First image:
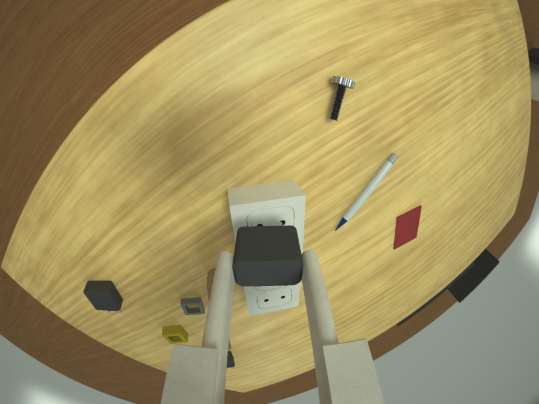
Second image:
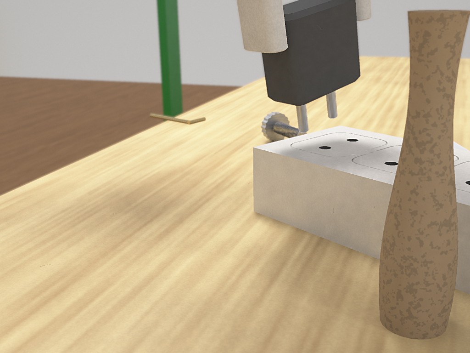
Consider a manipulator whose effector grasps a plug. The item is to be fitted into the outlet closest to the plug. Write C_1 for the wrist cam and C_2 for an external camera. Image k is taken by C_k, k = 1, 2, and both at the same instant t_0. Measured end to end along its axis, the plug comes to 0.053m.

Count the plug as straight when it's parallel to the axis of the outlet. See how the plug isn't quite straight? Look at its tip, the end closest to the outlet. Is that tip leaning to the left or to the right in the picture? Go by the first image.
Right
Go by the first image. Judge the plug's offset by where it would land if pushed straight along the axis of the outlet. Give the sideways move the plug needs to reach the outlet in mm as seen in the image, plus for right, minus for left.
+3.1 mm
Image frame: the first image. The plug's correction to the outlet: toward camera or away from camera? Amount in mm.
Away from camera, 8.8 mm.
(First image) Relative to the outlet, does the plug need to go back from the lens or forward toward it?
Back from the lens, 8.8 mm.
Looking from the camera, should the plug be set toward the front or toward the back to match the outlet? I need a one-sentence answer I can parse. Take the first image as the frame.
It should be set toward the back.
